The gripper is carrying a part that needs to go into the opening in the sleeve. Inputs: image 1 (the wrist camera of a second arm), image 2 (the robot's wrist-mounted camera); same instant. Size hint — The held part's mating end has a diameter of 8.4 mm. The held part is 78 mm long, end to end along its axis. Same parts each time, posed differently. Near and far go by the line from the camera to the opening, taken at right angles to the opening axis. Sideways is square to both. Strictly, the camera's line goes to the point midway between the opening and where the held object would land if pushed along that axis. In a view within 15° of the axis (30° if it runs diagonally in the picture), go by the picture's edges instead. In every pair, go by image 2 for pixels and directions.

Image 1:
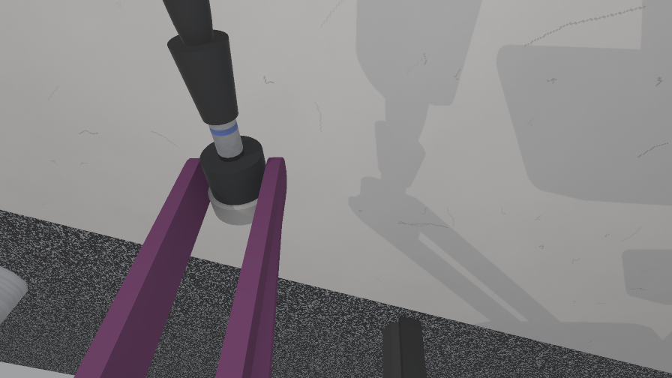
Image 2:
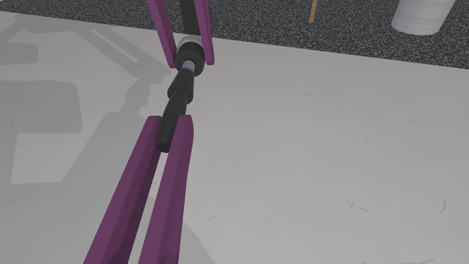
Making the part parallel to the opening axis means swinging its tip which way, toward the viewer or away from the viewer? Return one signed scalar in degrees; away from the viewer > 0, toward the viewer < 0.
0
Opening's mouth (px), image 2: (189, 64)
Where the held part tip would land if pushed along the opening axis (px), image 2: (189, 64)
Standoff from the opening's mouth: 1 mm

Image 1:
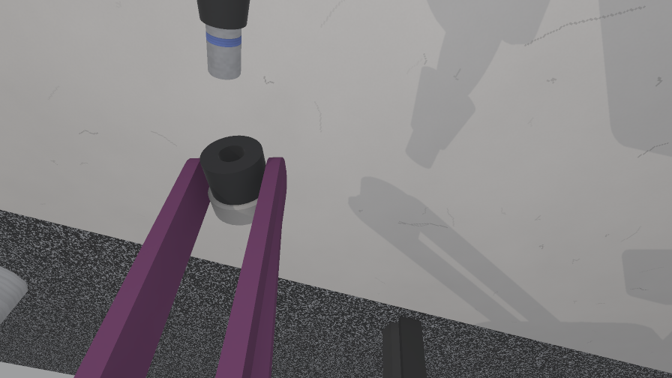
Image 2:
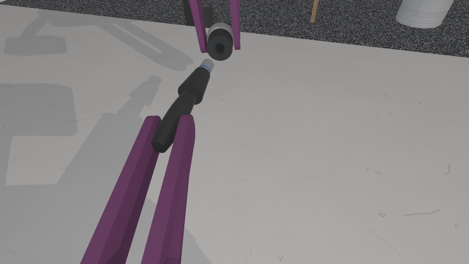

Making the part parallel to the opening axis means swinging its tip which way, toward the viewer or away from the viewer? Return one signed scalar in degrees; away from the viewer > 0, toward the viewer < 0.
5
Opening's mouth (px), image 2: (219, 48)
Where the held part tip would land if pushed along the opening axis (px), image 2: (211, 45)
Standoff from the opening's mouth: 30 mm
